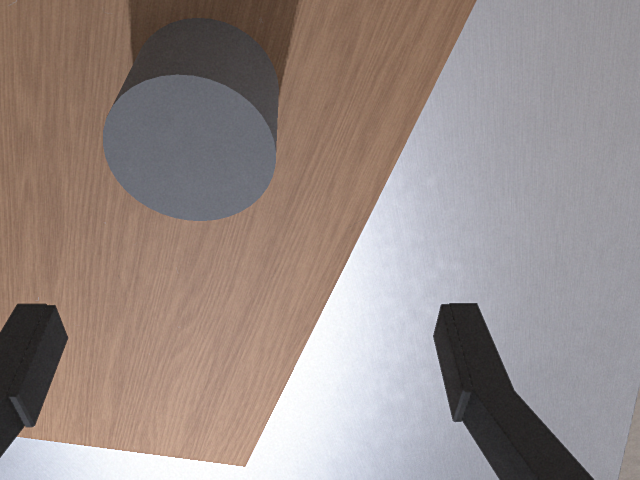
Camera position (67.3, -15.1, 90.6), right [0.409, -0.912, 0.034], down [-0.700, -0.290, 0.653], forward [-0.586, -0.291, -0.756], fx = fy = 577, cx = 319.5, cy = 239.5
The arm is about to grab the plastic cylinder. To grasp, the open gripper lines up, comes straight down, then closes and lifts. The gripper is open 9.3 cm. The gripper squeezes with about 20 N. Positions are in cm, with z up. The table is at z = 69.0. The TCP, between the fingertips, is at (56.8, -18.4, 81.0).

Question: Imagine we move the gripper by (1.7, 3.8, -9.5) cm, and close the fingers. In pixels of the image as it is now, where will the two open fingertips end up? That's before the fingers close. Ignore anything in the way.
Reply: (37, 45) and (314, 50)

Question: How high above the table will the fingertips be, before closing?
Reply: 2.4 cm

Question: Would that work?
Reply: No

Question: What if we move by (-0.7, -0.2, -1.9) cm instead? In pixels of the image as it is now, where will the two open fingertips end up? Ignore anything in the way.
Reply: (88, 286) and (417, 286)

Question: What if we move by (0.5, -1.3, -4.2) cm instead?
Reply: (150, 216) and (454, 218)

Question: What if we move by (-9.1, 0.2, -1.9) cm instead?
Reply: (36, 435) and (292, 432)

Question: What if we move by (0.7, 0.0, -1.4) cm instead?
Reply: (83, 262) and (440, 262)

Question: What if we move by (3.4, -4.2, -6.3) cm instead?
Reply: (276, 134) and (564, 138)

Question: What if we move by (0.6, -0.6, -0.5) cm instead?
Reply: (95, 296) and (463, 295)
